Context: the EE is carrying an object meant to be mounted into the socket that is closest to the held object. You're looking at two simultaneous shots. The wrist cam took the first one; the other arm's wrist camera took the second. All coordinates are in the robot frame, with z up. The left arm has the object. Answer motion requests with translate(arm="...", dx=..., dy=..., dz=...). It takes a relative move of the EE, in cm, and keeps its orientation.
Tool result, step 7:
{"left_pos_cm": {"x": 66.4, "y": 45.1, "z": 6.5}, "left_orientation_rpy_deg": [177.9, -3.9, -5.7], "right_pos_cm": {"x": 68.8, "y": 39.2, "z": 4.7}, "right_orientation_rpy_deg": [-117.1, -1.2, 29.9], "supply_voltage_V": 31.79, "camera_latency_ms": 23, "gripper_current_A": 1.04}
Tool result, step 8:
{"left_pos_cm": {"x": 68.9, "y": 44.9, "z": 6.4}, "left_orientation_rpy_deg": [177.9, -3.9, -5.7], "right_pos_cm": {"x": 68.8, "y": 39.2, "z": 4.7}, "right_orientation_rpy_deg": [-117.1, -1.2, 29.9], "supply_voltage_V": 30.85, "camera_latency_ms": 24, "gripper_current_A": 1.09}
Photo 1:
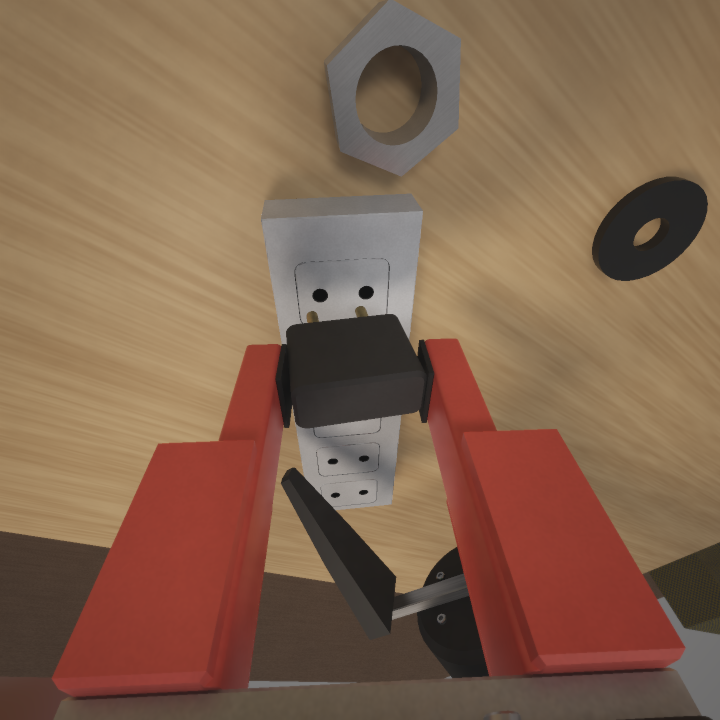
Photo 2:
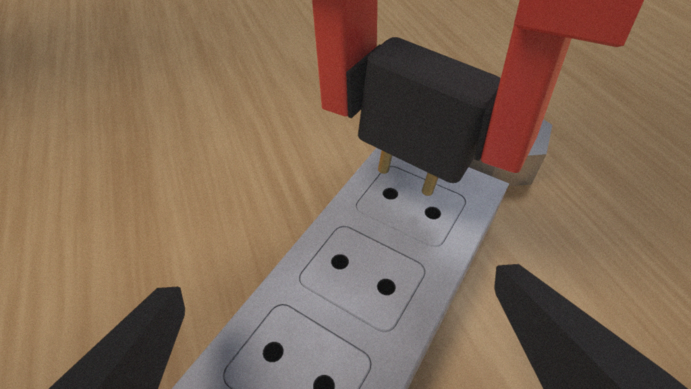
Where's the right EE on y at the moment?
39.2 cm
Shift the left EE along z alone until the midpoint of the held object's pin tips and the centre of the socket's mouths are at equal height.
translate(arm="left", dx=0.0, dy=0.0, dz=-1.2)
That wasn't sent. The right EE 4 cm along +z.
translate(arm="right", dx=0.0, dy=0.0, dz=4.0)
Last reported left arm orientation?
[177.9, -3.9, -5.7]
